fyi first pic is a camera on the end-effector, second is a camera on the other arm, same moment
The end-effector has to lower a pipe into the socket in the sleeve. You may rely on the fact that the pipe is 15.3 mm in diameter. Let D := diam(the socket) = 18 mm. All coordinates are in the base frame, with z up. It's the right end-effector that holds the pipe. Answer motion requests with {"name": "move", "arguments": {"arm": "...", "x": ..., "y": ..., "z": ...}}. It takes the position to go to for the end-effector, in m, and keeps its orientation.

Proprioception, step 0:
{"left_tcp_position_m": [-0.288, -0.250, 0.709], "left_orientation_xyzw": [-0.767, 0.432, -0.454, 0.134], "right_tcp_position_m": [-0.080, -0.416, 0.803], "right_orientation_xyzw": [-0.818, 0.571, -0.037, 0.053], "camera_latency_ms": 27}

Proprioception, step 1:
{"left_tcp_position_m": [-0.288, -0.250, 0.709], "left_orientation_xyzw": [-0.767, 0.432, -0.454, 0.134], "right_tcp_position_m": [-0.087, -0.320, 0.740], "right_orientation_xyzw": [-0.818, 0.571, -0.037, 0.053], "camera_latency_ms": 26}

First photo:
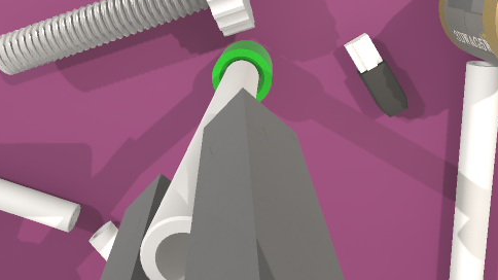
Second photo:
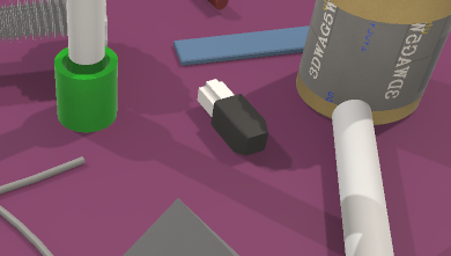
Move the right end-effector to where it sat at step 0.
{"name": "move", "arguments": {"arm": "right", "x": -0.080, "y": -0.416, "z": 0.803}}

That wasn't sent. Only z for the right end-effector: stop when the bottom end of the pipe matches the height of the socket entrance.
{"name": "move", "arguments": {"arm": "right", "x": -0.087, "y": -0.320, "z": 0.738}}

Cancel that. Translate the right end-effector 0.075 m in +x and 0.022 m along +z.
{"name": "move", "arguments": {"arm": "right", "x": -0.012, "y": -0.320, "z": 0.762}}
